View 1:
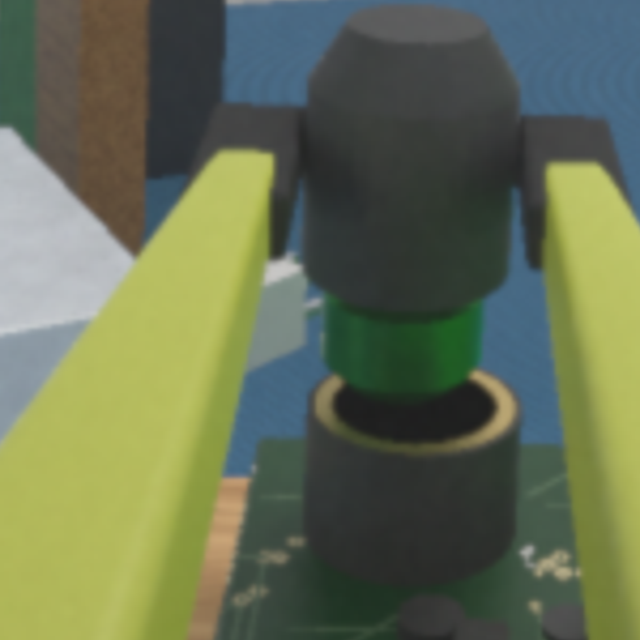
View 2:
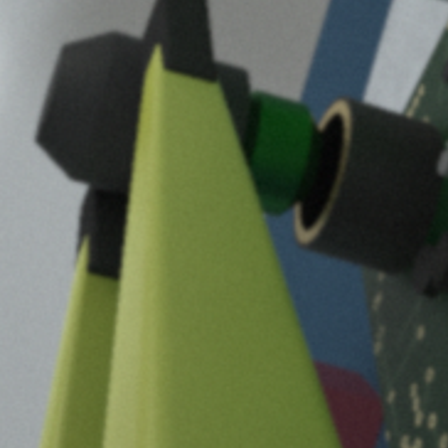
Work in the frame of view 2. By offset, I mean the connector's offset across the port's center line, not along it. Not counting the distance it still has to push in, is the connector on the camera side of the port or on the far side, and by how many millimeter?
On the far side, 4 mm.
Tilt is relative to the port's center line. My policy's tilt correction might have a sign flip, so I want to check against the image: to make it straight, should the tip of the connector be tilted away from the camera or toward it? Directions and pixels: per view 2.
The tip should be tilted toward the camera.
